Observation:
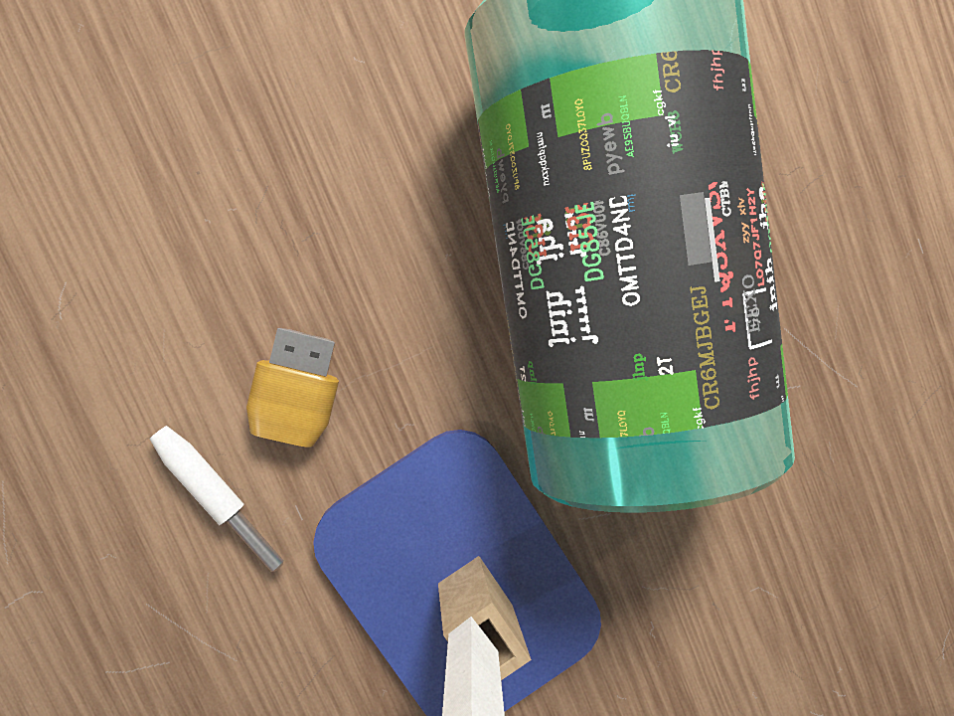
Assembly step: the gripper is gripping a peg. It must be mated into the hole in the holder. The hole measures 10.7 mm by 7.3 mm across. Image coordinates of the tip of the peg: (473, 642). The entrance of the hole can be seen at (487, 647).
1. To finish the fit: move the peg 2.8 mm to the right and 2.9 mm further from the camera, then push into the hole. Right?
No. Tilt the peg's rear end 4° to the right and 6° further from the camera, pivoting on its tip. Twist it 4° clockwise, as seen from its rear end. Then make that move, and push it straight in.
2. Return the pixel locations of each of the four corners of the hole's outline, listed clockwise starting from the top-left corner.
(460, 638), (488, 619), (514, 657), (487, 675)
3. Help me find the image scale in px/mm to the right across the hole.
4.5
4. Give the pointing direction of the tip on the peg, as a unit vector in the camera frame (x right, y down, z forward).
[-0.01, 0.01, 1.00]
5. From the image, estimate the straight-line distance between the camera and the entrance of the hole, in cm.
16.2 cm
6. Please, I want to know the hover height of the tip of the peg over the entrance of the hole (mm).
1.7
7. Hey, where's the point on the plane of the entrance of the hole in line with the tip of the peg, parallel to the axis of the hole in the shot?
(472, 638)
